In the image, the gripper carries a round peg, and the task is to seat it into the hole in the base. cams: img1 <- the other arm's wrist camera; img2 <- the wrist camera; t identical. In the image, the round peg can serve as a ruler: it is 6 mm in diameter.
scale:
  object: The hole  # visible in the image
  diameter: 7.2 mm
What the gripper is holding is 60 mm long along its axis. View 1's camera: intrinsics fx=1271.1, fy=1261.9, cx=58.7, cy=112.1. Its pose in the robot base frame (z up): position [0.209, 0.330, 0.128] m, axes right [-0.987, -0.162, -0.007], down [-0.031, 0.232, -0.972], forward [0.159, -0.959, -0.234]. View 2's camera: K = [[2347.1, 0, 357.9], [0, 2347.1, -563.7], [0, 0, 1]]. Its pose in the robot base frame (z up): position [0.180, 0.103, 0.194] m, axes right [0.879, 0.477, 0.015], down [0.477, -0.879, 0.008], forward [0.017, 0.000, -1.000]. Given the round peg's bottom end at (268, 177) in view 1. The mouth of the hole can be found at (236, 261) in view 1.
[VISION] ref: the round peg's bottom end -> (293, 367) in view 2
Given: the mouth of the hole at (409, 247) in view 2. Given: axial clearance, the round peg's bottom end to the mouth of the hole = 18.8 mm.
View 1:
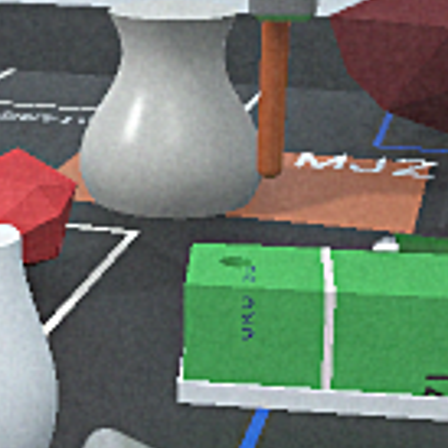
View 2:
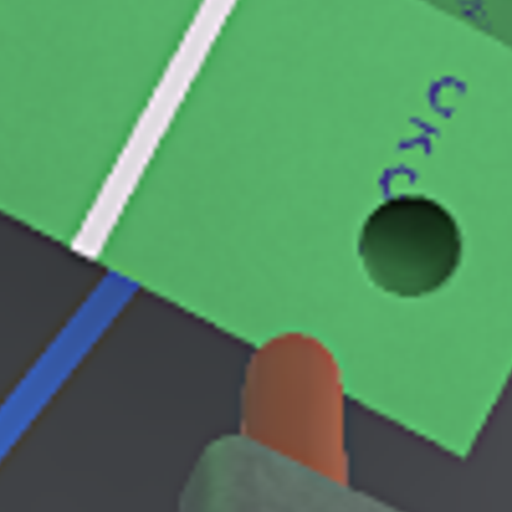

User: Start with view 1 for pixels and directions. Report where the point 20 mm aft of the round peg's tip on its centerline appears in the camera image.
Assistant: (272, 93)
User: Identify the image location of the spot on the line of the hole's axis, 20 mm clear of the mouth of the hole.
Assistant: (238, 177)
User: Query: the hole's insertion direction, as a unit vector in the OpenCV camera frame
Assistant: [0.01, 0.97, 0.23]
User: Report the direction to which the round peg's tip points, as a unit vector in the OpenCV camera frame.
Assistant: [0.00, 0.96, 0.27]
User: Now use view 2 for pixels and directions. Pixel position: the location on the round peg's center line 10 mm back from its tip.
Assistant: (292, 429)
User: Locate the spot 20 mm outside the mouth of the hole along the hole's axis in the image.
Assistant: (421, 360)
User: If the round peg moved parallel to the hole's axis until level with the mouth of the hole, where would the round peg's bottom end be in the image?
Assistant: (296, 260)
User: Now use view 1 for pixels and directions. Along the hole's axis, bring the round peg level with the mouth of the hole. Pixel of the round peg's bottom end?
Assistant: (266, 255)
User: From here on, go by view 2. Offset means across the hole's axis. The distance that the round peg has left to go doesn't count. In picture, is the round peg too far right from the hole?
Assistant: No
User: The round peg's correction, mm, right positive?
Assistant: 8.0 mm
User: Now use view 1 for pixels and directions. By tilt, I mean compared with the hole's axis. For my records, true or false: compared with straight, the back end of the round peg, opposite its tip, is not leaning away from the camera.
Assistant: True
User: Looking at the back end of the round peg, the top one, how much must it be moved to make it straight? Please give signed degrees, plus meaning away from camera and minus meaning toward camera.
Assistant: +2°
